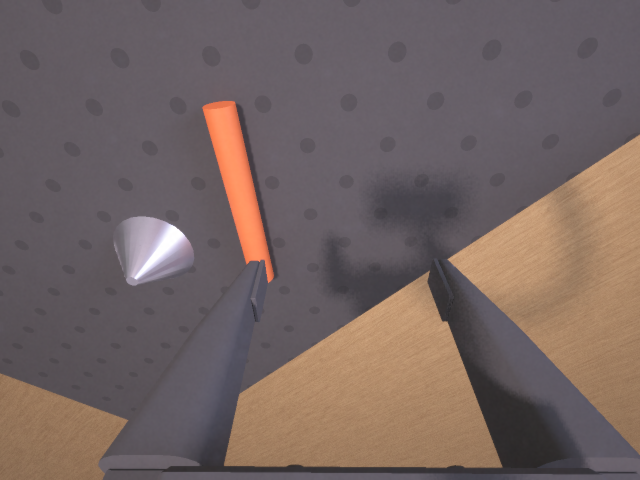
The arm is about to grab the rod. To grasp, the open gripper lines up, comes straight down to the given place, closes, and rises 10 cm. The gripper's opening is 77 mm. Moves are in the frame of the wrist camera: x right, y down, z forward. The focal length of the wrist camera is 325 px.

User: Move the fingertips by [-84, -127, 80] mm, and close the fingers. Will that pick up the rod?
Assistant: No
